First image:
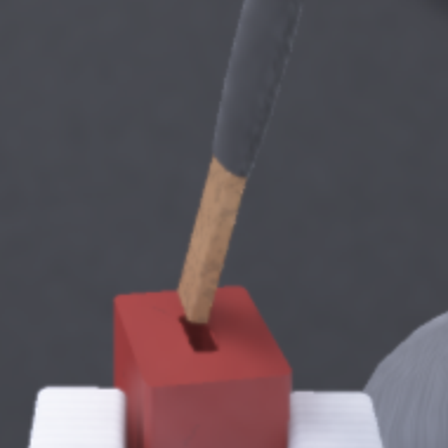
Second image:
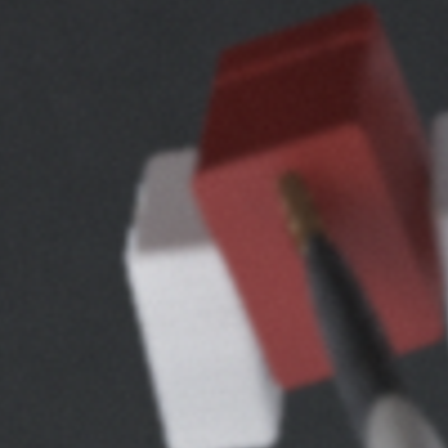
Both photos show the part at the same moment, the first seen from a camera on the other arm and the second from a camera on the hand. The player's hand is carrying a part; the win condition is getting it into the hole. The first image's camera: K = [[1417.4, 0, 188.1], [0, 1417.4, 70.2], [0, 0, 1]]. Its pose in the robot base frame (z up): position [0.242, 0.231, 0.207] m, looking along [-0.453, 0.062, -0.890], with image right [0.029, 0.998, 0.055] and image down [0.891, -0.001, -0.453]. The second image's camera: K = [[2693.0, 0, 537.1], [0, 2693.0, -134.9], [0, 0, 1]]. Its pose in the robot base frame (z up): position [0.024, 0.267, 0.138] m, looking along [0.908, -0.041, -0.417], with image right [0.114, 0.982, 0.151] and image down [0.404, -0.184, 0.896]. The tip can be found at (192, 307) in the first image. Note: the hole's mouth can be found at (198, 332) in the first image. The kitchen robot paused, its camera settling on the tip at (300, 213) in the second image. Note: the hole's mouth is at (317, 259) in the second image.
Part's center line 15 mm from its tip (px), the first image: (232, 157)
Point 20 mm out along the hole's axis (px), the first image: (202, 122)
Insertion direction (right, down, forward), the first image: [-0.02, 0.96, 0.29]
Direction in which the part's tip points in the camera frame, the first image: [-0.24, 0.94, 0.22]
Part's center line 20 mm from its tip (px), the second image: (349, 327)
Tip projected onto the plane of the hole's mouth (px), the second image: (300, 209)
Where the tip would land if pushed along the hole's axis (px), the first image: (191, 312)

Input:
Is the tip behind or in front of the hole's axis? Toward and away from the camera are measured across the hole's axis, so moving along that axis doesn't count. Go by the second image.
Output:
In front

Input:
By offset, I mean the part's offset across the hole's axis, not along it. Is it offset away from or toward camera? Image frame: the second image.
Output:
Toward

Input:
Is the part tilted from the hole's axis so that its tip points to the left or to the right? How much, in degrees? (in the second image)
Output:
11.6° left

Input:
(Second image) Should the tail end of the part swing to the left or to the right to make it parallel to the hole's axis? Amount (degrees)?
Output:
11.6° left

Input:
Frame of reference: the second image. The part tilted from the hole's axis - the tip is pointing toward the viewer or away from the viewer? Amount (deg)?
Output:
6.6° away

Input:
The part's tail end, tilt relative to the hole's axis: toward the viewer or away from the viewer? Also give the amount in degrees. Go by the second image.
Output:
6.6° toward

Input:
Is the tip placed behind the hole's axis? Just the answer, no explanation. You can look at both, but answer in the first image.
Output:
Yes
